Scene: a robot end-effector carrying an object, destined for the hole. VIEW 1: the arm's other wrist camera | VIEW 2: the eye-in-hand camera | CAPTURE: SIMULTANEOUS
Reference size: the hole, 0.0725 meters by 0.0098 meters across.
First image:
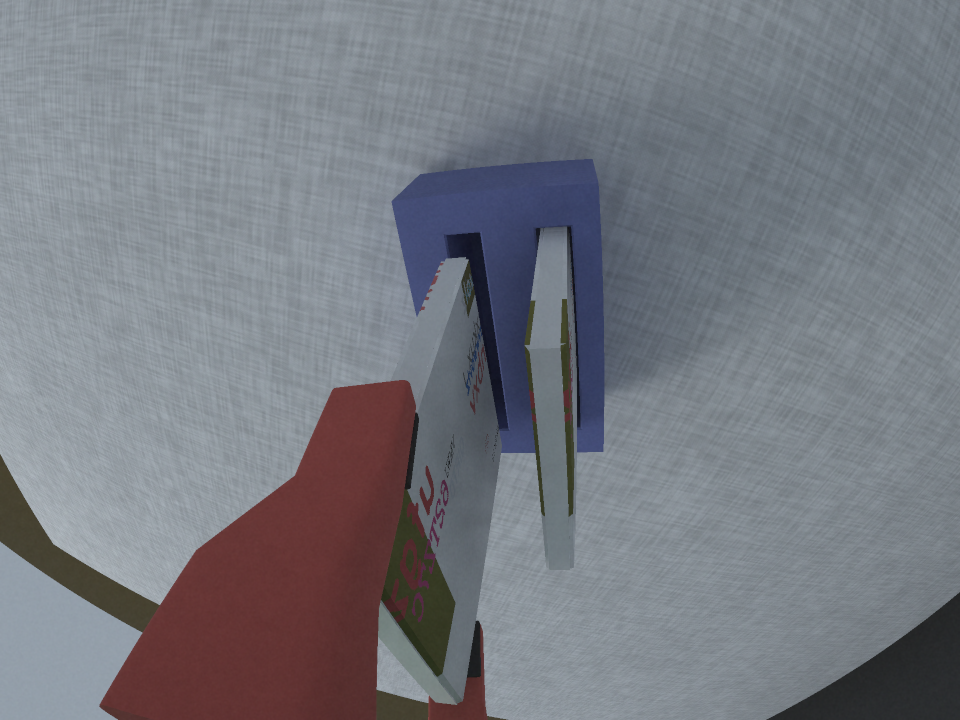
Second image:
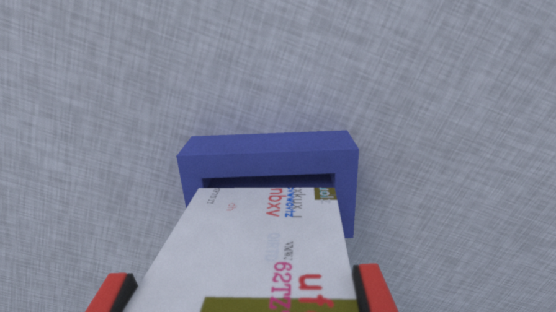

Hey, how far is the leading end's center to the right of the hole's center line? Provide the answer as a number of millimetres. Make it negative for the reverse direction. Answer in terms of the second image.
-1.1
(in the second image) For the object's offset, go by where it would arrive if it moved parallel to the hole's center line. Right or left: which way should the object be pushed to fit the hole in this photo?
It should be pushed to the right.
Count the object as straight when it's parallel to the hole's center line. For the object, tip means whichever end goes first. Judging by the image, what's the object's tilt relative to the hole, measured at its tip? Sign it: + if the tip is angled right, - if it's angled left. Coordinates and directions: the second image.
3.8°
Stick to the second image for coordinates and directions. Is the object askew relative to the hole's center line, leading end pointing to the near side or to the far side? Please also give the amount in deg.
0.7 degrees to the near side
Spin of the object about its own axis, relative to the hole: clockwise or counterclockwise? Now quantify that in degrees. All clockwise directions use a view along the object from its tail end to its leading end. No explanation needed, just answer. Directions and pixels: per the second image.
0.0 degrees
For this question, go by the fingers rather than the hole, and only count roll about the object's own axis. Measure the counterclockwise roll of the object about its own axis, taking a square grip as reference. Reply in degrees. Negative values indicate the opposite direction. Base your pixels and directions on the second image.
0.0
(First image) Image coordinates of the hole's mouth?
(480, 343)
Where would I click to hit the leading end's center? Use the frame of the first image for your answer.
(476, 362)
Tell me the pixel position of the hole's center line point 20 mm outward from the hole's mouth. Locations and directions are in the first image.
(469, 381)
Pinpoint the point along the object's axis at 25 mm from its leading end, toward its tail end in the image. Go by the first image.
(462, 421)
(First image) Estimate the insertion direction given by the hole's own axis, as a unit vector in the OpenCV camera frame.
[0.14, -0.56, 0.82]
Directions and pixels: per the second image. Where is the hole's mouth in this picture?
(269, 184)
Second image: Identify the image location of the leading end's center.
(266, 192)
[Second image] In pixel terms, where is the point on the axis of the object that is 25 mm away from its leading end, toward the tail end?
(260, 220)
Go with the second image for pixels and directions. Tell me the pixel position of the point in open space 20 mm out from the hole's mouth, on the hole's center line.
(267, 203)
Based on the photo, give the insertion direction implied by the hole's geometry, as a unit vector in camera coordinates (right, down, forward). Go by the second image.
[-0.01, -0.40, 0.92]
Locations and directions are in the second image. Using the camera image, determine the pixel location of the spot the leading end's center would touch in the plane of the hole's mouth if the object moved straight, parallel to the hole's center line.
(267, 184)
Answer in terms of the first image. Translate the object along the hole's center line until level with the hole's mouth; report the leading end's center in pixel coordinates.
(480, 346)
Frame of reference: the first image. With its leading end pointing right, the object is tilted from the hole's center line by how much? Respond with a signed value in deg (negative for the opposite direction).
-1.6
